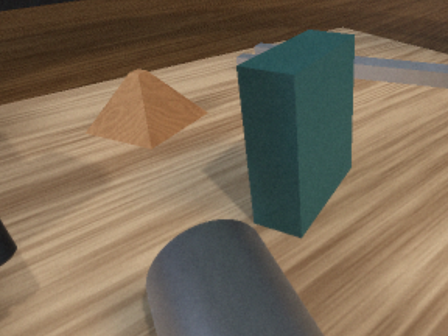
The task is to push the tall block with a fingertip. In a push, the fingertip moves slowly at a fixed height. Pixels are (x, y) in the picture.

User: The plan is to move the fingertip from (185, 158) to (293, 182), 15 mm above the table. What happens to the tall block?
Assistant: It slides, and turns counterclockwise by about 20° (seen from above).
